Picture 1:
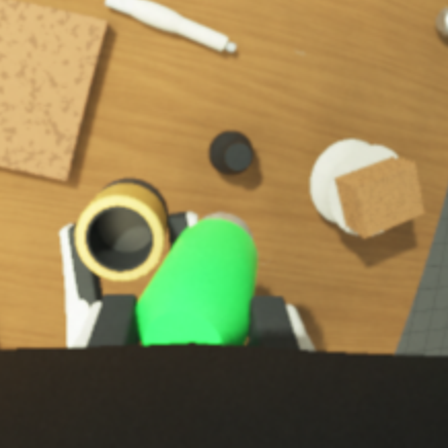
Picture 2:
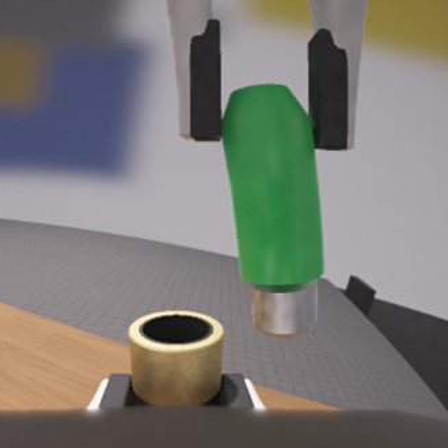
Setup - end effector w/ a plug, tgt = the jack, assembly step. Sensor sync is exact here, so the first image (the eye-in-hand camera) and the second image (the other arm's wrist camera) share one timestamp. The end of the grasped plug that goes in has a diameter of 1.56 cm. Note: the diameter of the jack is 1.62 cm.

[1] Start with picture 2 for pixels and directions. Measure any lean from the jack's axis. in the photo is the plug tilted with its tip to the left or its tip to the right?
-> right
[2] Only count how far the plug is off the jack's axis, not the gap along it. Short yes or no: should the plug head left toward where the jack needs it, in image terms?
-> Yes
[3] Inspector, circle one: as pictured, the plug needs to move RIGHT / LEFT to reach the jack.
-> Left
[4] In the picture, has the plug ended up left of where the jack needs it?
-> No
